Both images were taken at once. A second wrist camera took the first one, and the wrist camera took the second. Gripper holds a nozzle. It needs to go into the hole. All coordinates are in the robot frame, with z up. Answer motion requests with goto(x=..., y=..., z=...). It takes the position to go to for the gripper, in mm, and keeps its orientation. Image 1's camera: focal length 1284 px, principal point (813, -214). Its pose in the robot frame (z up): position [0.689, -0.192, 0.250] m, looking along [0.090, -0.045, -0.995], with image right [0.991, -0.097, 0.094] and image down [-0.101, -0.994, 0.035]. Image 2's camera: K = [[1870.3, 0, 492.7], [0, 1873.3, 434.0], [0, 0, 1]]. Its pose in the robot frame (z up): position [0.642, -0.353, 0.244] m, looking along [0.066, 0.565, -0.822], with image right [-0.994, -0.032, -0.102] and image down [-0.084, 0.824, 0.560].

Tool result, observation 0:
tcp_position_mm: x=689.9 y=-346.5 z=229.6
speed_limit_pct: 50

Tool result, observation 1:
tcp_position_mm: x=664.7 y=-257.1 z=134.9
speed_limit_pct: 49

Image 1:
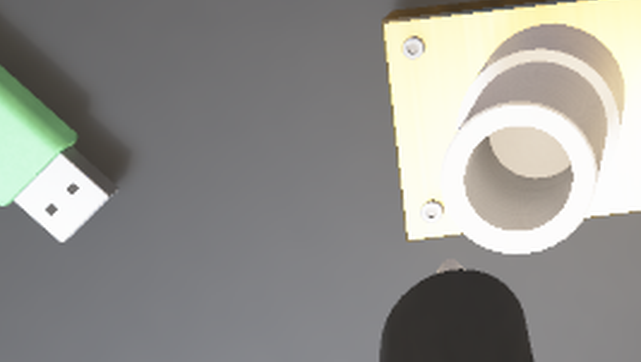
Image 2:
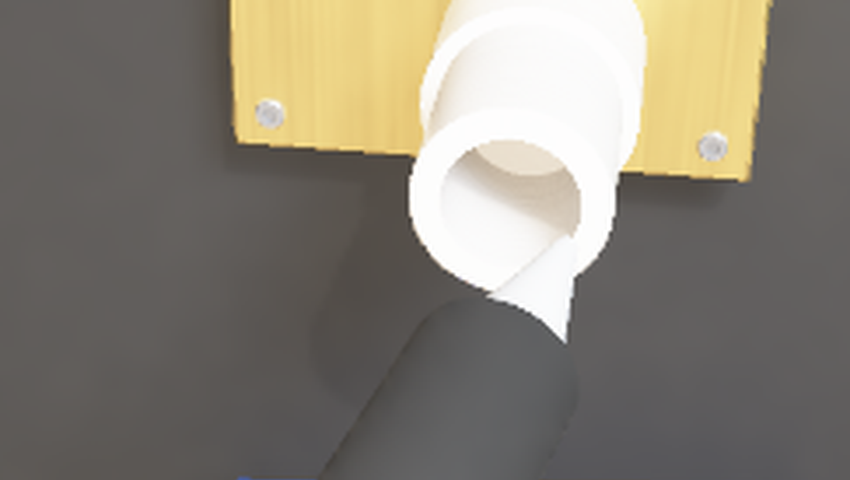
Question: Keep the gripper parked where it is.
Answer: goto(x=664.7, y=-257.1, z=134.9)
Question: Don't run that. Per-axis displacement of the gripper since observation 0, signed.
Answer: x=-25.2 y=89.4 z=-94.7
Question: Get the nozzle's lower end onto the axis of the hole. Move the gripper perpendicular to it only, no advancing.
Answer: goto(x=672.1, y=-252.0, z=134.9)
